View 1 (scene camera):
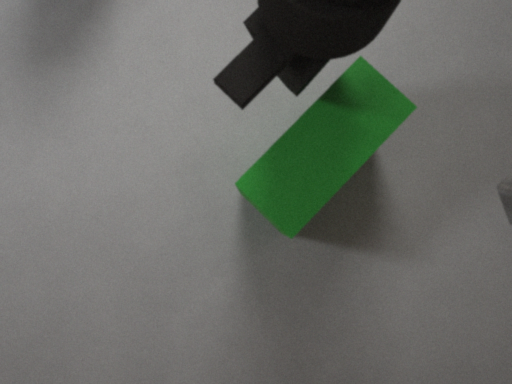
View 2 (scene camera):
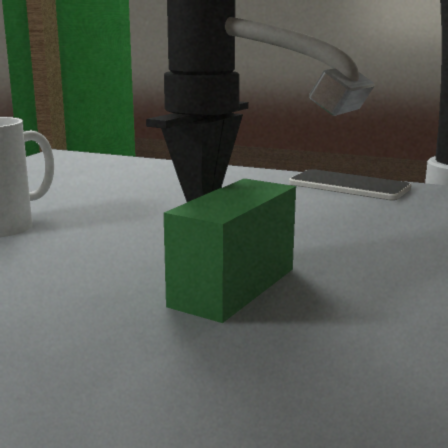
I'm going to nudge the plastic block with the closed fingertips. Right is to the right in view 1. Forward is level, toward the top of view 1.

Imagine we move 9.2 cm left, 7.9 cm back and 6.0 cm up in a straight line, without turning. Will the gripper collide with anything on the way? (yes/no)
no
